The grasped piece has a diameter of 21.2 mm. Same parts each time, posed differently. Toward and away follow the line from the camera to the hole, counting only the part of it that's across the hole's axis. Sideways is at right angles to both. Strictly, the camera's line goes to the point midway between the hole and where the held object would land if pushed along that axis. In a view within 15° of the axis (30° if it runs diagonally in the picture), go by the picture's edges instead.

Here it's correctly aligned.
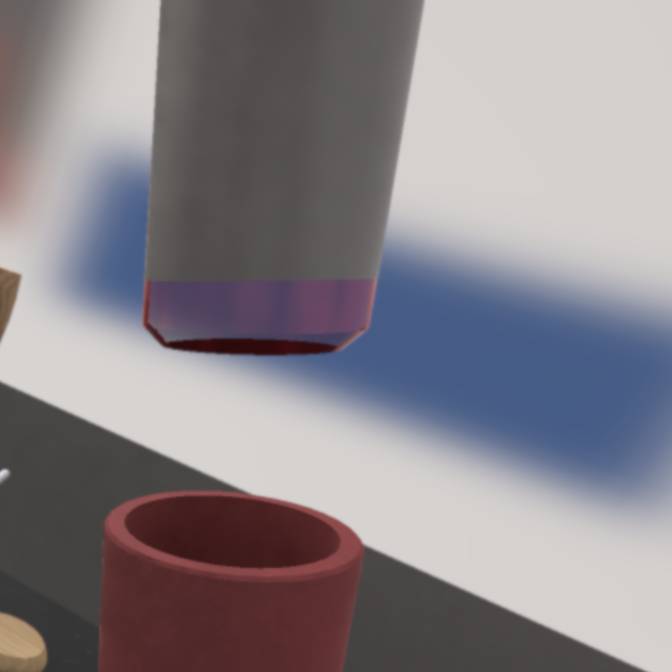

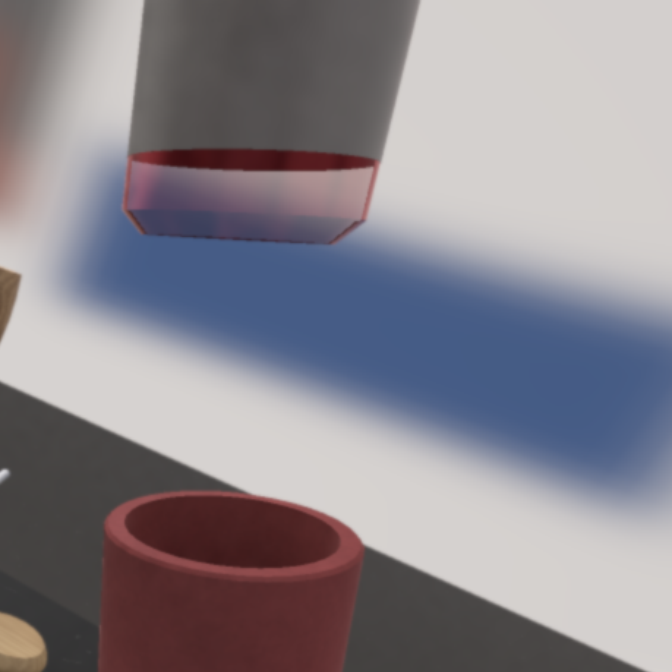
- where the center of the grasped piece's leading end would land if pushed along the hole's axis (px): [205, 534]

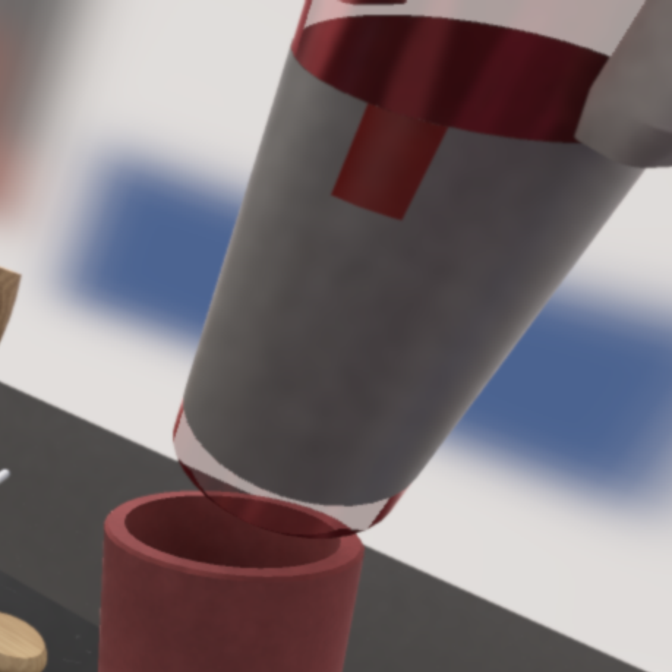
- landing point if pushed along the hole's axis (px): [266, 547]
